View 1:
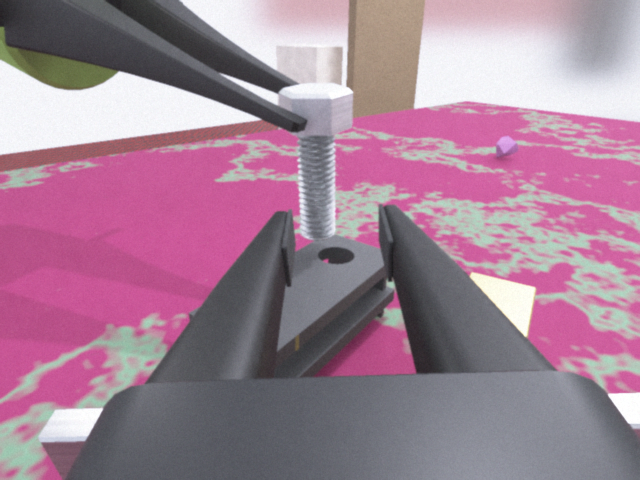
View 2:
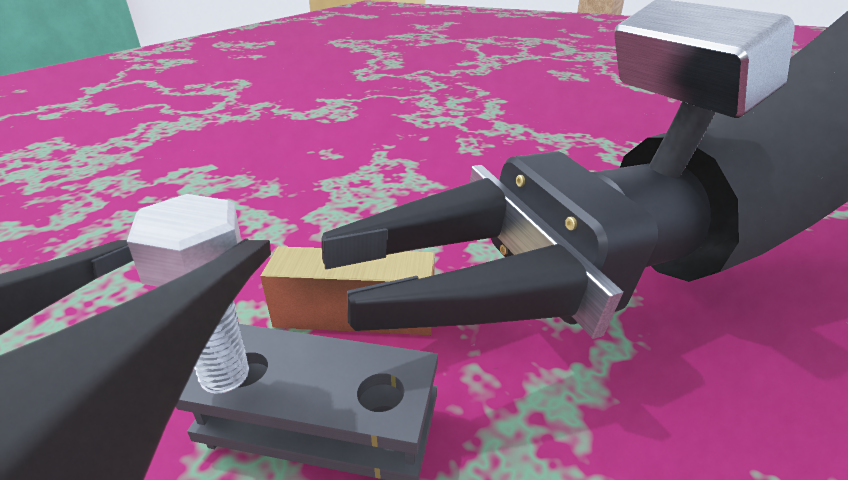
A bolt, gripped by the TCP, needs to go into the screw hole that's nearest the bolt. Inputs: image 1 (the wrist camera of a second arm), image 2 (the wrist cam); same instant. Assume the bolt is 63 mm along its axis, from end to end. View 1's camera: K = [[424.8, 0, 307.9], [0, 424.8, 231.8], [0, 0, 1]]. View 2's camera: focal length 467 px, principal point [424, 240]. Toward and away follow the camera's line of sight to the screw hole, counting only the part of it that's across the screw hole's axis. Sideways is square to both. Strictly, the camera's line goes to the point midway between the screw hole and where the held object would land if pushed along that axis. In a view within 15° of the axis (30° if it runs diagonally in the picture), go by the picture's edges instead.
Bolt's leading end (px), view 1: [317, 233]
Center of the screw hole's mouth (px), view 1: [336, 255]
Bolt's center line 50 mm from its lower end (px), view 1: [315, 121]
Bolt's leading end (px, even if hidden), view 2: [224, 375]
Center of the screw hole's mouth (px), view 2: [244, 369]
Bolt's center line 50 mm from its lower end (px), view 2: [193, 255]
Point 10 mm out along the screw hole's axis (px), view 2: [238, 349]
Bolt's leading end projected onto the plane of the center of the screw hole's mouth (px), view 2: [230, 391]
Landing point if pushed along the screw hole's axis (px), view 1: [317, 249]

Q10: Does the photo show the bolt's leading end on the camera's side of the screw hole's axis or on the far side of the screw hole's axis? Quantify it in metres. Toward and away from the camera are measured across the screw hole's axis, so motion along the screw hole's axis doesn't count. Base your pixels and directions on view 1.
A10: Far side, 0.0057 m

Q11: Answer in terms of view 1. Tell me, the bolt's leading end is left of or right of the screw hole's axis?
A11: Left

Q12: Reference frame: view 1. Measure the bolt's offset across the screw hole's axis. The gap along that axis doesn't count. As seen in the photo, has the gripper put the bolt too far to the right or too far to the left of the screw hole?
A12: It has put it too far to the left.

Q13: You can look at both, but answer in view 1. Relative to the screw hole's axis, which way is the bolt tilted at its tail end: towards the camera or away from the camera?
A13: Towards

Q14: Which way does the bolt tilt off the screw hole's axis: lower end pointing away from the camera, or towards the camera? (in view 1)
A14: Away

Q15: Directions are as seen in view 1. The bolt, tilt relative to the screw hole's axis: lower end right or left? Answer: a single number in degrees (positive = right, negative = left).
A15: +1.3

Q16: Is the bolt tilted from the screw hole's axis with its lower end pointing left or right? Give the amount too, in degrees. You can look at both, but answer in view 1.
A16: Right, 1.3°

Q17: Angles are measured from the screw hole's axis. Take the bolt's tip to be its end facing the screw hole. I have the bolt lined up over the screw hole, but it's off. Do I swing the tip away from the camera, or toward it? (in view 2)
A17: Toward the camera.
